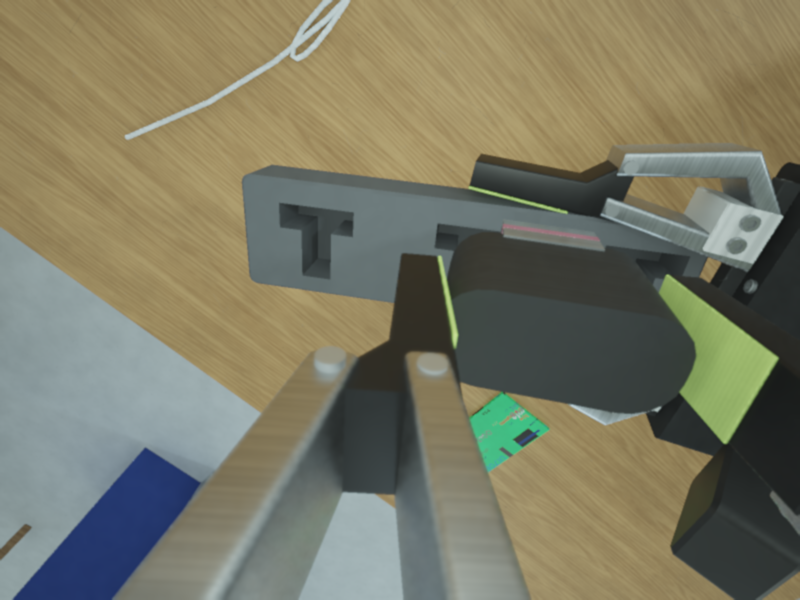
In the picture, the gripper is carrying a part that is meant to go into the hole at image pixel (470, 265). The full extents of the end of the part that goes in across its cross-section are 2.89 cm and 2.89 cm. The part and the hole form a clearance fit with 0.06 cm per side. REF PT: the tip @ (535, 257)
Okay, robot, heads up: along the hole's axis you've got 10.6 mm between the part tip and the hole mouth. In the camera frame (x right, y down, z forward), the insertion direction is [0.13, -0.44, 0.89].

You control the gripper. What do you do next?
Tilt the part's rear end 3 degrees right, pivoting on its tip. Shift the part 23.8 mm left and 2.8 mm farther from the camera. Then guide it straight in.
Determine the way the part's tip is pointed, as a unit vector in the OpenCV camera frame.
[0.18, -0.46, 0.87]
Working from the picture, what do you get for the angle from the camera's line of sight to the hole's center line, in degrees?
22
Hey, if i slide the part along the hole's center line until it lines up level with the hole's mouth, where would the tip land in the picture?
(531, 247)
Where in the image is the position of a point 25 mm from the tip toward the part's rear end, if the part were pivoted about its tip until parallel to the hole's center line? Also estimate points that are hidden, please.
(546, 286)
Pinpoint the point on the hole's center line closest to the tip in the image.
(470, 275)
